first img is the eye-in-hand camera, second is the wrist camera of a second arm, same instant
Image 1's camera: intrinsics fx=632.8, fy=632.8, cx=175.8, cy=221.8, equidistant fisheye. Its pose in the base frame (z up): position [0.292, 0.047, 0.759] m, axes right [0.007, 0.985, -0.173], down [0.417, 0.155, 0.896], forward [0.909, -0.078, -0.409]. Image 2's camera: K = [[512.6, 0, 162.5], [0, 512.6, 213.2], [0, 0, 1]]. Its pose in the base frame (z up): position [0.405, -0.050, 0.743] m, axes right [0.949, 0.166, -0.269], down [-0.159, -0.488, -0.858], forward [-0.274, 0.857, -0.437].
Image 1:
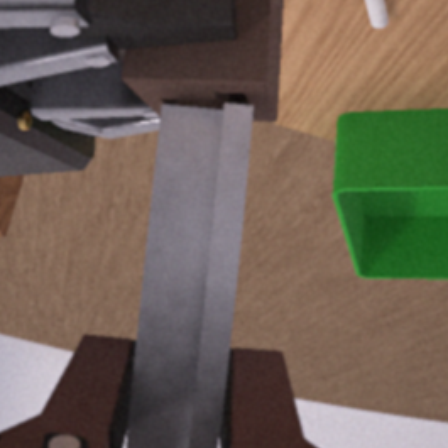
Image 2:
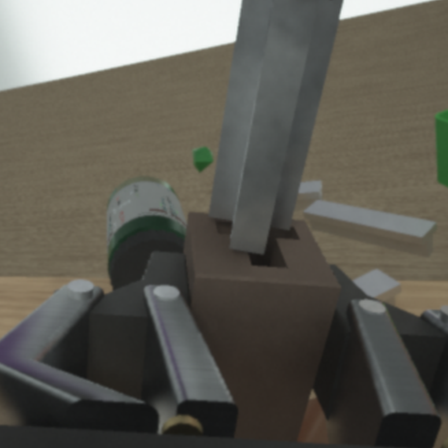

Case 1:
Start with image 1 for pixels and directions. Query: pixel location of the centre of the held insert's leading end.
(206, 112)

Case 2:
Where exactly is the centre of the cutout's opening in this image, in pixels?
(206, 104)

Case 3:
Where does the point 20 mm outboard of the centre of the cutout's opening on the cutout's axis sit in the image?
(198, 204)

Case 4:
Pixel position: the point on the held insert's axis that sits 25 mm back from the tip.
(193, 242)

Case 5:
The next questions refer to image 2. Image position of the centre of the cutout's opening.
(261, 243)

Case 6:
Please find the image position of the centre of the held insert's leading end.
(247, 230)

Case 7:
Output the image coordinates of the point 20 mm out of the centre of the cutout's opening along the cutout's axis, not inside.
(280, 150)

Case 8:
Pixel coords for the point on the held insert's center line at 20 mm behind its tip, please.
(266, 136)

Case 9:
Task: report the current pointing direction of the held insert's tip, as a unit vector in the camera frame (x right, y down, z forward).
[-0.09, 0.88, 0.46]

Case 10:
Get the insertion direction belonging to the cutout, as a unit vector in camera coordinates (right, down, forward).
[-0.08, 0.89, 0.44]

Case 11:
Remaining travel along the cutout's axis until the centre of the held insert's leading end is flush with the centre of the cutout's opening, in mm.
2.5 mm

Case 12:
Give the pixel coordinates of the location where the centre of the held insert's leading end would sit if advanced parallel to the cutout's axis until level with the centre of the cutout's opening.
(246, 241)

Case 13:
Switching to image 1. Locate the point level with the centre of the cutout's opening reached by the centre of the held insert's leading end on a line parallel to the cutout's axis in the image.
(207, 100)

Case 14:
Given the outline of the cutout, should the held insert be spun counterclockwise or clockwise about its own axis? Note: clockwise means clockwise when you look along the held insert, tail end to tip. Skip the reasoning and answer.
Counterclockwise

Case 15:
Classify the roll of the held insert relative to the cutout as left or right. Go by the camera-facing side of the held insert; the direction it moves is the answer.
Right

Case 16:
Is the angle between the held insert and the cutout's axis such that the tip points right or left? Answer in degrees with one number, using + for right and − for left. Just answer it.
1

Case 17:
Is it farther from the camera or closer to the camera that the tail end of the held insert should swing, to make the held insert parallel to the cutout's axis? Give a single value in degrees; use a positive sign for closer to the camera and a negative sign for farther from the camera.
1

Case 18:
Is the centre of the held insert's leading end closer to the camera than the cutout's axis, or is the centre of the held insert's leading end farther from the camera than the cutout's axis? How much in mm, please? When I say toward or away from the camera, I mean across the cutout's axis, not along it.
3.2 mm closer

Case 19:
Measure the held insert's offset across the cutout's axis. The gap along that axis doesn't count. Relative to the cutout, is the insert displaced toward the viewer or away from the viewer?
Toward the viewer

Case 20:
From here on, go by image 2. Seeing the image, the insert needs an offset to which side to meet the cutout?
The right

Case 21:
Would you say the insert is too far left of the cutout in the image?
Yes
